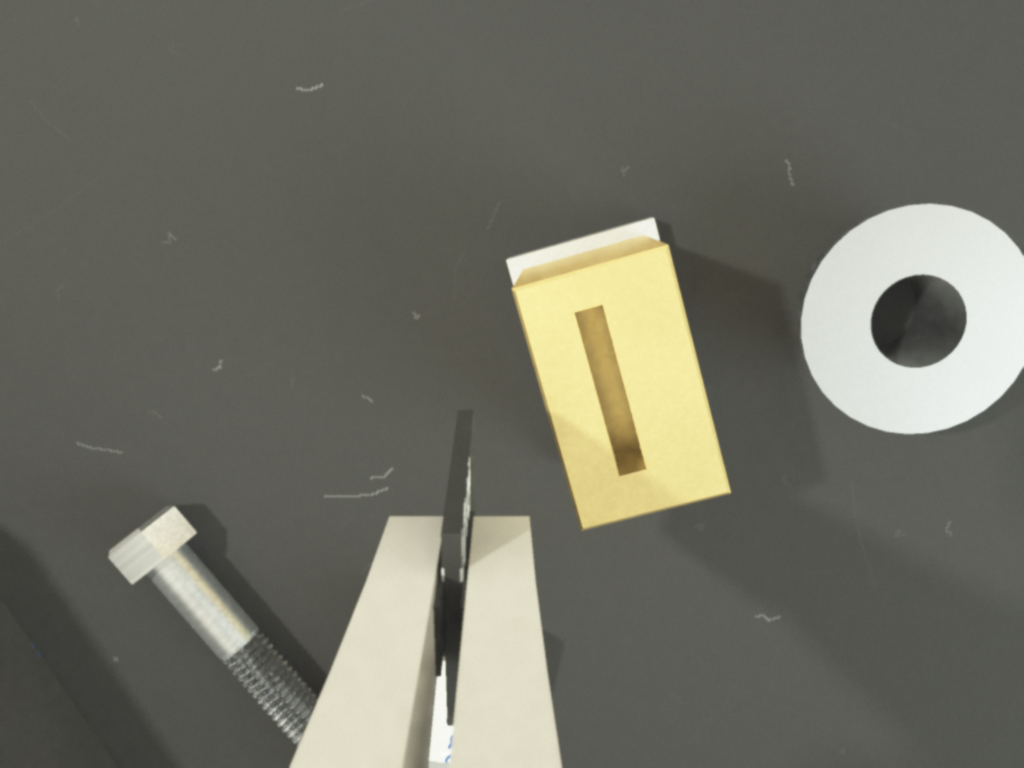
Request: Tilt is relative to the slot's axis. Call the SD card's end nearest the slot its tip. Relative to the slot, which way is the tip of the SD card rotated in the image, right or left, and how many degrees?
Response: Left, 3 degrees
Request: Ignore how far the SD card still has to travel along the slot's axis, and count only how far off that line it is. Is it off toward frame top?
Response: No
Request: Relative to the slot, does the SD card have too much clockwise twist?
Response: Yes.
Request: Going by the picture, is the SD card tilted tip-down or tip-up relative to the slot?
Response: tip-up
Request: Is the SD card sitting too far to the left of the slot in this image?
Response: Yes
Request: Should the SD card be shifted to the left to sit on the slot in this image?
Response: No
